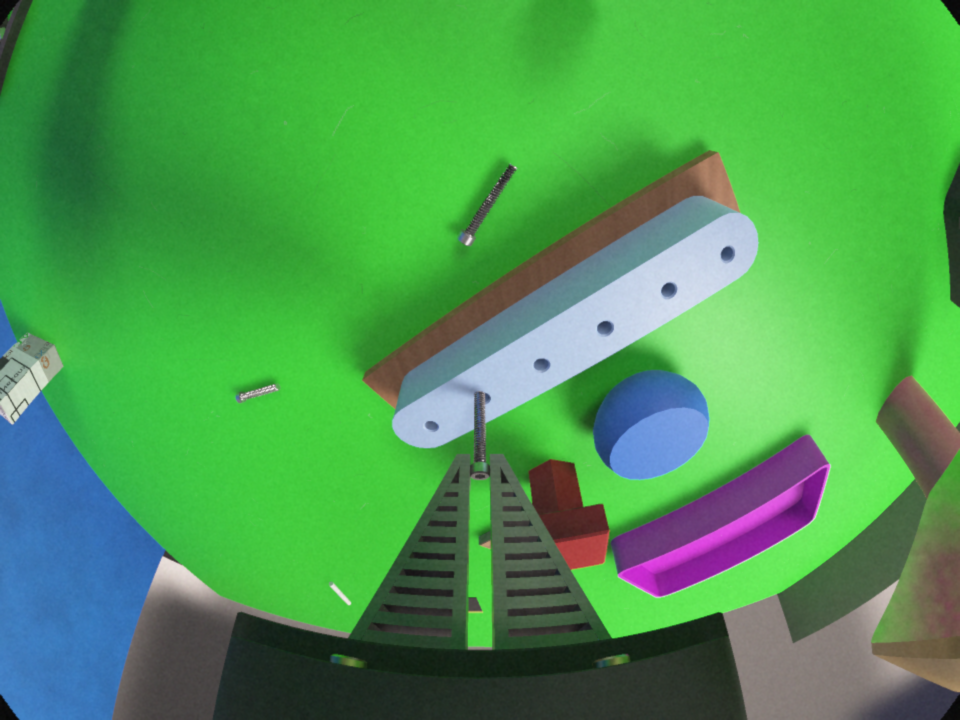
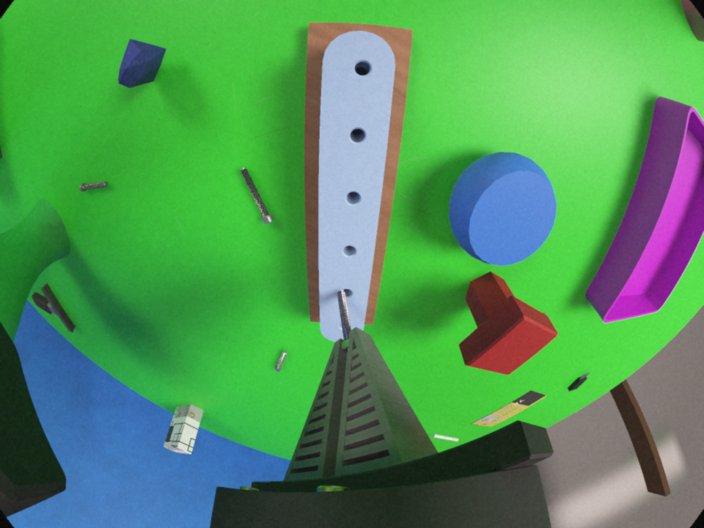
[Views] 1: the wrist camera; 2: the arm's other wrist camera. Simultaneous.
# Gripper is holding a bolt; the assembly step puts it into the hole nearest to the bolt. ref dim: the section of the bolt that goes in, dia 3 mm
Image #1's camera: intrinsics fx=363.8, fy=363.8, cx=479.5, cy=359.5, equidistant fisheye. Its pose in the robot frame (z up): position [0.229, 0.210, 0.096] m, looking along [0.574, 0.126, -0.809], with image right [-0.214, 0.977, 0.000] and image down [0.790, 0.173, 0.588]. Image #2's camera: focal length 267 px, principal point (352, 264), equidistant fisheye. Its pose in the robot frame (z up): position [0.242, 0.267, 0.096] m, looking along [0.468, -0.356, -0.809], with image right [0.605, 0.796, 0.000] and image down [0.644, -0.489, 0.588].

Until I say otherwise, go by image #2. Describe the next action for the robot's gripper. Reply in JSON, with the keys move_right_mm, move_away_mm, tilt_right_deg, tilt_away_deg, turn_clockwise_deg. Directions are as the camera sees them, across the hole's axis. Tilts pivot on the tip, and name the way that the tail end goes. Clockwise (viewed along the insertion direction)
{"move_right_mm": 2.0, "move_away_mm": 0.7, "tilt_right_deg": -8, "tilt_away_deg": -6, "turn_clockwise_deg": 0}
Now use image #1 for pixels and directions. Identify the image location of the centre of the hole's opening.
(482, 398)
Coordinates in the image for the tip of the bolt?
(479, 393)
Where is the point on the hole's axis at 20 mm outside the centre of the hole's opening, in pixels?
(482, 456)
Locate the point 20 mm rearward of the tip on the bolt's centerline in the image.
(479, 460)
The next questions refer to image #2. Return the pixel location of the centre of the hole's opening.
(346, 293)
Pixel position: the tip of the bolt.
(341, 292)
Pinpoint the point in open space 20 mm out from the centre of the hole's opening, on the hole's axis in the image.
(345, 335)
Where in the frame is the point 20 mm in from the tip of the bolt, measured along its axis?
(348, 338)
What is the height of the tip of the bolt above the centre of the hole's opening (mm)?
0.4 mm
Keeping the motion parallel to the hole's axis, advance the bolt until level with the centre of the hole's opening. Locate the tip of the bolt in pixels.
(341, 292)
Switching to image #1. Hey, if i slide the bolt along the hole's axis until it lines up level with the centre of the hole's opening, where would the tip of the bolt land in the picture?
(479, 392)
